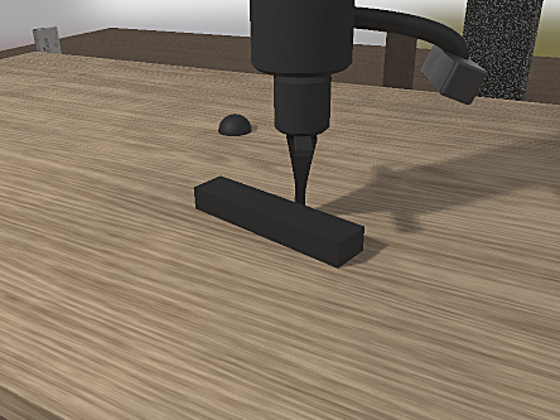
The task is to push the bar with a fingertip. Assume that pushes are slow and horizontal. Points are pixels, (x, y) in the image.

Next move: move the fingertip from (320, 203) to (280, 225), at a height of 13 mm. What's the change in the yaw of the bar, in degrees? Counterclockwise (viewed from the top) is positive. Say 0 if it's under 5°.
-27
